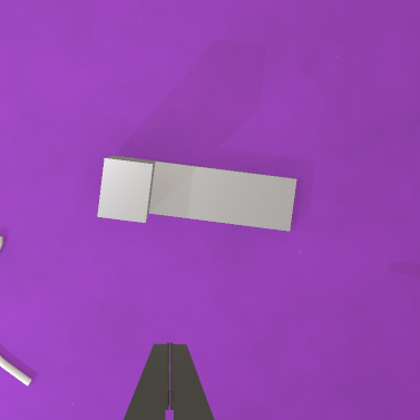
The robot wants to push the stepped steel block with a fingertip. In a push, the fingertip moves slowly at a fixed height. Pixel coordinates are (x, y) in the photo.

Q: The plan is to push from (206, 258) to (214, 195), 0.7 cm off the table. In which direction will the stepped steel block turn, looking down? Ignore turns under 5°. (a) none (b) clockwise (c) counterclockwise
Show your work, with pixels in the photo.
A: In the photo, it goes mostly up.
The center of mass is at (165, 190).
The push's line passes right of the center of mass.
Pushing up, right of the center of mass, turns it counterclockwise.
Answer: c
